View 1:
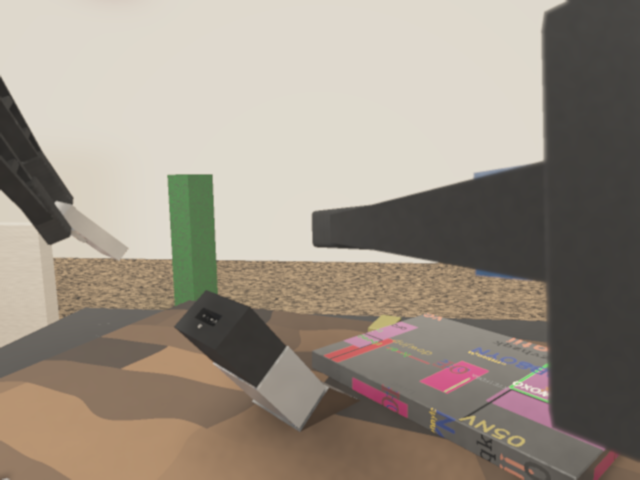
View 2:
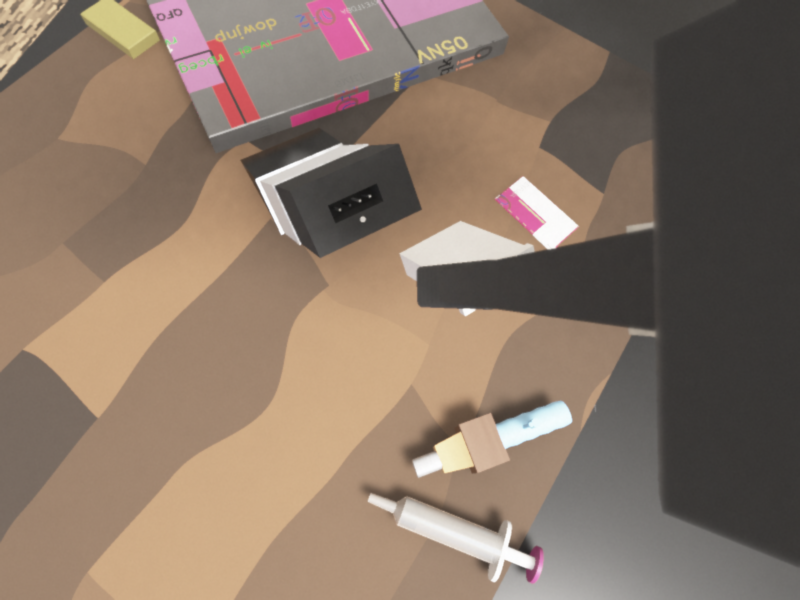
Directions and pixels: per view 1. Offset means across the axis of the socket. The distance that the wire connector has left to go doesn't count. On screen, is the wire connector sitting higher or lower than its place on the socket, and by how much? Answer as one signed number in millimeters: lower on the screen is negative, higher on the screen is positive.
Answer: -7.7 mm
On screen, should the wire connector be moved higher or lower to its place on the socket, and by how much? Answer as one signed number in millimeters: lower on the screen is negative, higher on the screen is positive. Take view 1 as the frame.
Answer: +7.7 mm
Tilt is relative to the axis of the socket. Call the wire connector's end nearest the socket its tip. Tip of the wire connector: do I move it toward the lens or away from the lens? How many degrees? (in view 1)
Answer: Toward the lens, 4°
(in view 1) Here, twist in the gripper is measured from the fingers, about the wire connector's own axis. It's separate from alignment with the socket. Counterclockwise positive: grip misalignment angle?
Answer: +28°
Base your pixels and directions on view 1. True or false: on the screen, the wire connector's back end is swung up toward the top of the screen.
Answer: False
